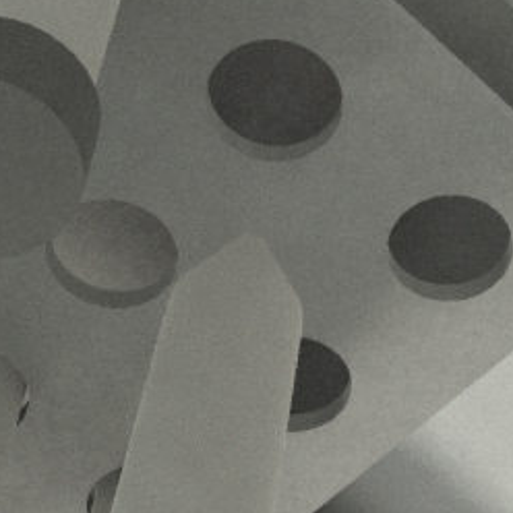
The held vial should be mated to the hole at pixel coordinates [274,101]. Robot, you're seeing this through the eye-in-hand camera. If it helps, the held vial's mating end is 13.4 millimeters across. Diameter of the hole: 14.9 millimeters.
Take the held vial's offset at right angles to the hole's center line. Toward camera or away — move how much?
10 mm toward the camera.
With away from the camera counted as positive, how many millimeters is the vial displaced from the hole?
10 mm
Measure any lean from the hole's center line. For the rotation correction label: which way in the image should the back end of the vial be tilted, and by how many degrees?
Right, 4°
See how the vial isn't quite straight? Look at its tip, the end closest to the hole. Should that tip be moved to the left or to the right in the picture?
Left
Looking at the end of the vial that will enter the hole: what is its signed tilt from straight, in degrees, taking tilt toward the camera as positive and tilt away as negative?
2°
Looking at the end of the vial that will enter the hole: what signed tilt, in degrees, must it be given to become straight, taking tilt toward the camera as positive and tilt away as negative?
-2°
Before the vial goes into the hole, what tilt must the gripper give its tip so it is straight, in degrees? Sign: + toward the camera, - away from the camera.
-2°
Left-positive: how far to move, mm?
-1 mm
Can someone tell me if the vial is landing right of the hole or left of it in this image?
It's landing left of it.
